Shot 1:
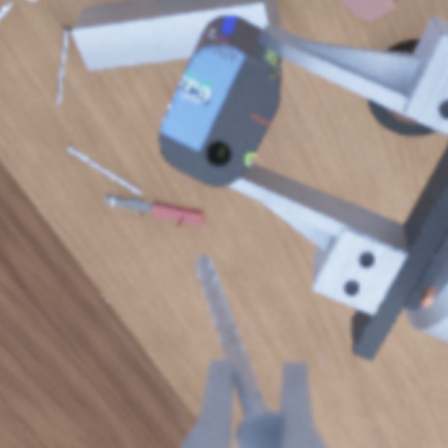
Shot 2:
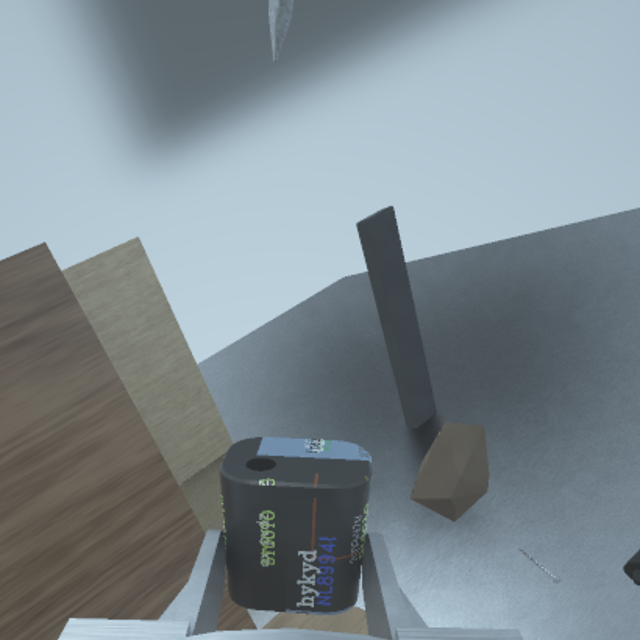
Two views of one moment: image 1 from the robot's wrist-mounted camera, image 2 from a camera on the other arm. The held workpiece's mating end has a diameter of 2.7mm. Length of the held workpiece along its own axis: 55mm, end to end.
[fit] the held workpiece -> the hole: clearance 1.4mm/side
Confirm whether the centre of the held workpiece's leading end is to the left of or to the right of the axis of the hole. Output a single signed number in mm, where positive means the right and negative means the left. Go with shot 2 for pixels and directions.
2.8
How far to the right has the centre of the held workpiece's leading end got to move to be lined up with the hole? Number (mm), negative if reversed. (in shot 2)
-2.8
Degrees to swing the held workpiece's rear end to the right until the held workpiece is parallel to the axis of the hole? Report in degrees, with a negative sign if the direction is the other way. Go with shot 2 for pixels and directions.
-9
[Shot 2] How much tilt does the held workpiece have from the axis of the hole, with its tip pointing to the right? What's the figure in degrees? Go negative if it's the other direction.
-9
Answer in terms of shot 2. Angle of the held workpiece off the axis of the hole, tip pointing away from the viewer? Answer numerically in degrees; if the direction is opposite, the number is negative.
10
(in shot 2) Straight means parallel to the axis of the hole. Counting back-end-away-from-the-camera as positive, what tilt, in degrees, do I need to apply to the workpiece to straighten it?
10 degrees
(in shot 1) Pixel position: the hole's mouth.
(218, 154)
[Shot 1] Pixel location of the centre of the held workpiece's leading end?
(200, 254)
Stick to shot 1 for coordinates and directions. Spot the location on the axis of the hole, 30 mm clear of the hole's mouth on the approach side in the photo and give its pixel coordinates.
(206, 210)
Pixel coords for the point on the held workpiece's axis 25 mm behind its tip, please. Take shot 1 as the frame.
(223, 319)
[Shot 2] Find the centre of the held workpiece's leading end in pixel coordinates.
(274, 62)
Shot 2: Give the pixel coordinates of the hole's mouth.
(260, 464)
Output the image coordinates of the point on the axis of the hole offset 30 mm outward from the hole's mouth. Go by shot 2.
(256, 279)
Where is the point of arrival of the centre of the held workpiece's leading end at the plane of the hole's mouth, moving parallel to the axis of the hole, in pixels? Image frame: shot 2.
(276, 464)
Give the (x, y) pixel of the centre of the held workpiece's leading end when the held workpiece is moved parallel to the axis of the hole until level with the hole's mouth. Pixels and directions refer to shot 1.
(223, 142)
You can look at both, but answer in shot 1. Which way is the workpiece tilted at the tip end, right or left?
Left
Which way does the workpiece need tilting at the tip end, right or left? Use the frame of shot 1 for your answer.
Right
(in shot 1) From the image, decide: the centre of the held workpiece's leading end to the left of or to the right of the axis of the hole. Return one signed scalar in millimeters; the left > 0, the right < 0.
-0.6
